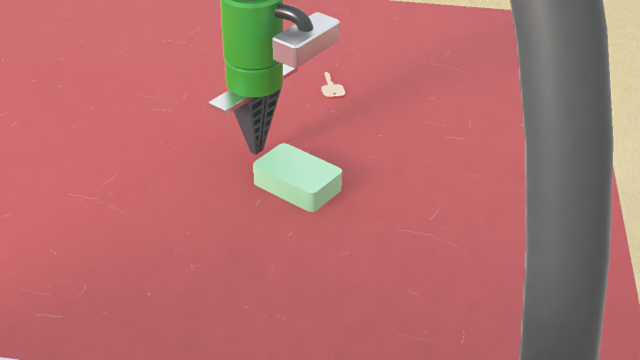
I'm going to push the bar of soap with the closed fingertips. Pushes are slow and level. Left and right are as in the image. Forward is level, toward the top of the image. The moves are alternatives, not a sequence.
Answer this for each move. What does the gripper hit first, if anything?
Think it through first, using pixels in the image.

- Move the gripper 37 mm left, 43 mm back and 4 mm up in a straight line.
Path of the gripper's tip: [256, 151] to [217, 171]
Height above the table: 7 mm to 11 mm
Nothing is in the way.
Answer: Nothing

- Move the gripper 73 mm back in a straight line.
Path of the gripper's tip: [256, 151] to [252, 193]
Height above the table: 7 mm to 7 mm
After 33 mm, a finger hits the bar of soap at [255, 161].
Answer: The bar of soap

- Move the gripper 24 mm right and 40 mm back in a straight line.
Path of the gripper's tip: [256, 151] to [279, 174]
Height above the table: 7 mm to 7 mm
After 22 mm, a finger hits the bar of soap at [269, 152].
Answer: The bar of soap

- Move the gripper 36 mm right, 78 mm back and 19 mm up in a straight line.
Path of the gripper's tip: [256, 151] to [289, 181]
Height above the table: 7 mm to 26 mm
After 24 mm, a finger hits the bar of soap at [267, 153].
Answer: The bar of soap
